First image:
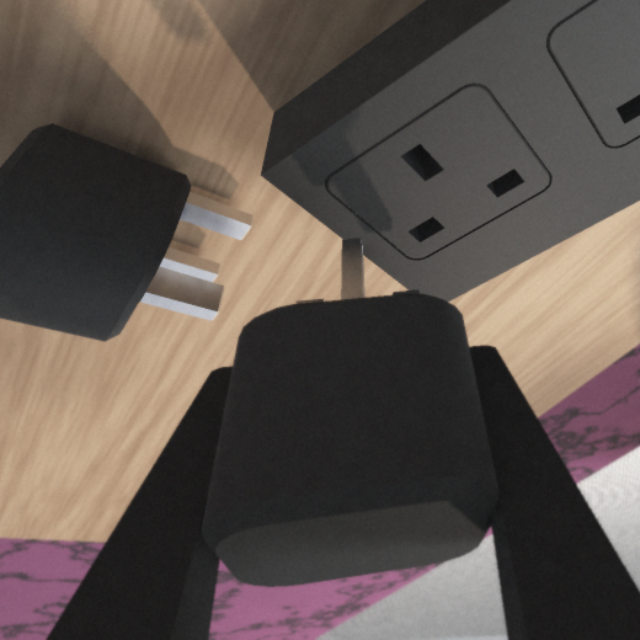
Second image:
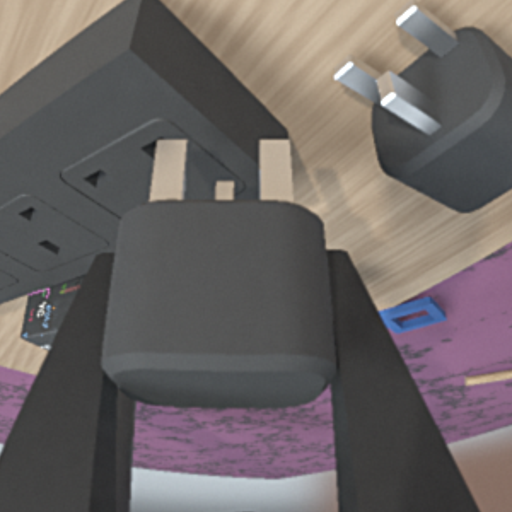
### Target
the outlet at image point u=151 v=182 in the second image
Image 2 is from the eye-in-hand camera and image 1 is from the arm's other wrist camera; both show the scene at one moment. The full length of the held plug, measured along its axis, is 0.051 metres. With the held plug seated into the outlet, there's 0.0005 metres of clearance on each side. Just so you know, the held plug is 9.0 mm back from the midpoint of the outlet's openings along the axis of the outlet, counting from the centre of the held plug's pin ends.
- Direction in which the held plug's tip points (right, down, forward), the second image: [-0.01, -0.77, 0.64]
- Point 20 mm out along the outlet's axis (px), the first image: (457, 251)
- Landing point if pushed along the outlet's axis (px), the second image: (225, 141)
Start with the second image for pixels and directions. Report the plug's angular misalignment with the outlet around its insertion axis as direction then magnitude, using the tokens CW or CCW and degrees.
CW 36
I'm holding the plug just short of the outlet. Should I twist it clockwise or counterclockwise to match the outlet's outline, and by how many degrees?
Counterclockwise, 36 degrees.
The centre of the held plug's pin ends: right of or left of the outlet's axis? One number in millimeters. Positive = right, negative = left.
17.9
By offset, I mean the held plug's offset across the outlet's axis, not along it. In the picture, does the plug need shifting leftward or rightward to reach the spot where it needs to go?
It needs shifting leftward.
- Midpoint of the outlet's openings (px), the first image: (442, 183)
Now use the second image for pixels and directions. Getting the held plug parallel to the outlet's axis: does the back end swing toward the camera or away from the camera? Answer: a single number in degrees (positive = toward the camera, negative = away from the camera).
0
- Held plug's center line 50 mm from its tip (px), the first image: (359, 538)
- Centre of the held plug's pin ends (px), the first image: (355, 272)
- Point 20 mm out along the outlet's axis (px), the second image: (143, 247)
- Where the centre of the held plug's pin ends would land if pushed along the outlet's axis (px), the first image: (355, 243)
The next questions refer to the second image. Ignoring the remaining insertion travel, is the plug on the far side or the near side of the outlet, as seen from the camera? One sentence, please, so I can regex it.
It is on the near side.
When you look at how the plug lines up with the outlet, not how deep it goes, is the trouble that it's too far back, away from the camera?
No
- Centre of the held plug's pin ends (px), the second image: (224, 171)
